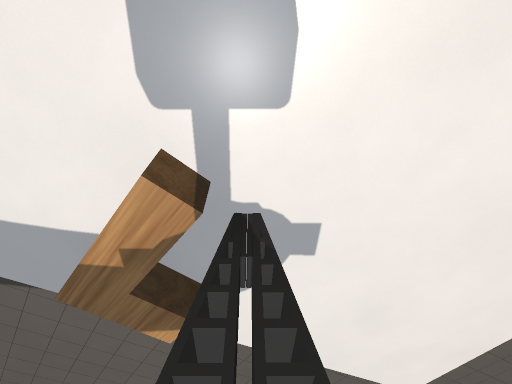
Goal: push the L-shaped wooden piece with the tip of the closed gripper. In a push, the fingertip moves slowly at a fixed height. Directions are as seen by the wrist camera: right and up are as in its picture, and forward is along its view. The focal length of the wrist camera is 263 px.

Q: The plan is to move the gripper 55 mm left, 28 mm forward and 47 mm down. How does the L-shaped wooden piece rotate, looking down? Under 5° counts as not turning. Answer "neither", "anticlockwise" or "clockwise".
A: clockwise

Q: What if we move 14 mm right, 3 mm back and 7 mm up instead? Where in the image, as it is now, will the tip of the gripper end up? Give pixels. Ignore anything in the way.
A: [277, 214]

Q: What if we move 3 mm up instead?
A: [247, 222]

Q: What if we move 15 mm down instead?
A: [247, 258]

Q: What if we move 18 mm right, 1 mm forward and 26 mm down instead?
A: [283, 282]

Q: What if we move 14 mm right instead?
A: [276, 227]

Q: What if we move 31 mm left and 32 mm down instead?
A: [181, 293]
